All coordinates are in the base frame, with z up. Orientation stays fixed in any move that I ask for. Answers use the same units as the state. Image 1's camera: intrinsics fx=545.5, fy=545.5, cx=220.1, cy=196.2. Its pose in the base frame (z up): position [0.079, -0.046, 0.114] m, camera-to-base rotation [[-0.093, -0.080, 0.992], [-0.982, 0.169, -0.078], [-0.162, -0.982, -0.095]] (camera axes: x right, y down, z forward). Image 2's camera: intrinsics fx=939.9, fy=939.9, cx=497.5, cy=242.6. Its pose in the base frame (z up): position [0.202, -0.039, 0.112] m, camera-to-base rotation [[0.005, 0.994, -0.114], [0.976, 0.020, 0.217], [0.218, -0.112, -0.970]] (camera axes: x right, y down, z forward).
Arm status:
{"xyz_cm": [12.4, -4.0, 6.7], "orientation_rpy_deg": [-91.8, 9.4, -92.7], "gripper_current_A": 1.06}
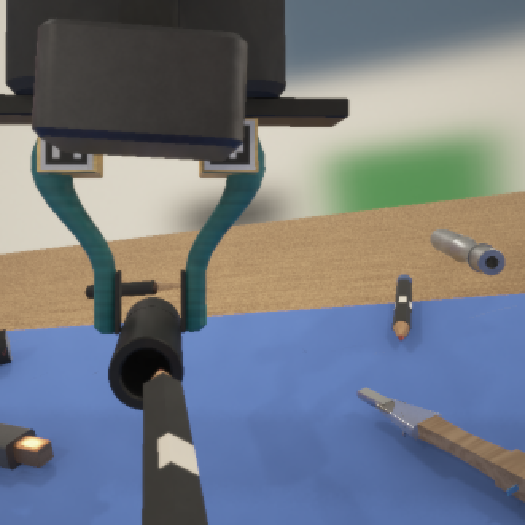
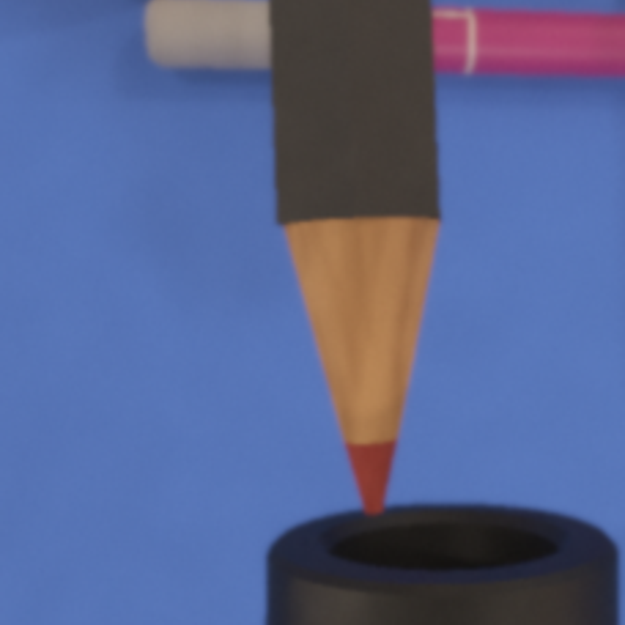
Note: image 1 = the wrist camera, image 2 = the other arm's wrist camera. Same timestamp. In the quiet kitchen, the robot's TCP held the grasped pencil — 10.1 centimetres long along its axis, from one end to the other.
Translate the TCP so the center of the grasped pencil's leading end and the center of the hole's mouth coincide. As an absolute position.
[12.6, -3.6, 6.6]

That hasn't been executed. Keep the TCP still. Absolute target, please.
[12.4, -4.0, 6.7]
